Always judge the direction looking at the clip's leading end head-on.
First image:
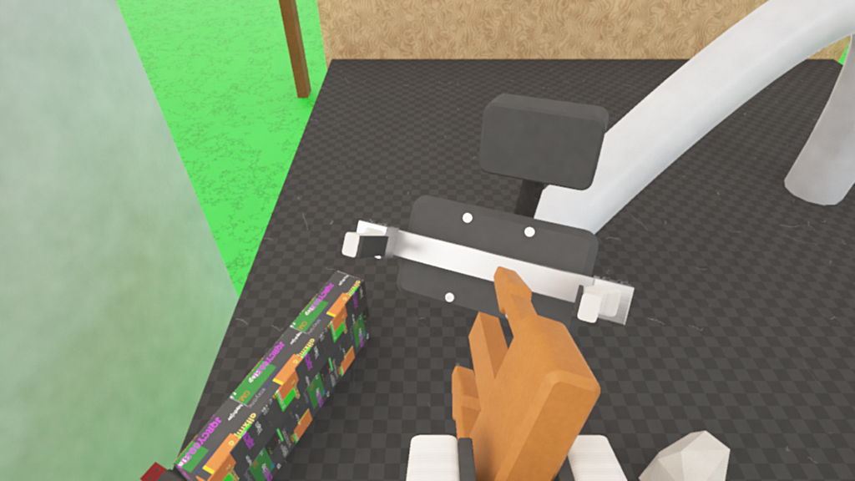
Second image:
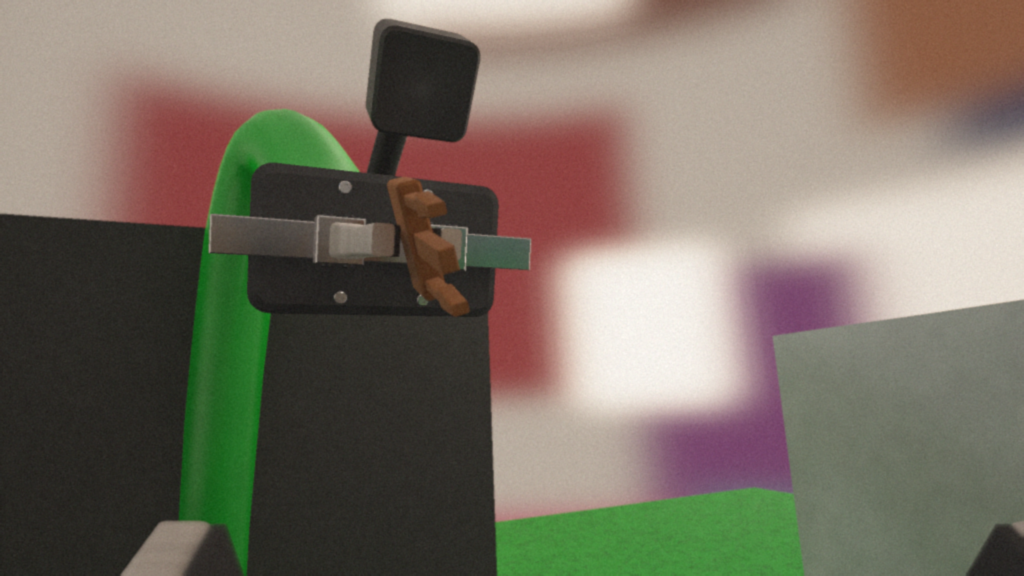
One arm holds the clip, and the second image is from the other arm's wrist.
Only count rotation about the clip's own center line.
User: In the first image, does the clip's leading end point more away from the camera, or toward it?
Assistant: Away
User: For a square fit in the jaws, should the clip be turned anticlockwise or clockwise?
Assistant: Clockwise
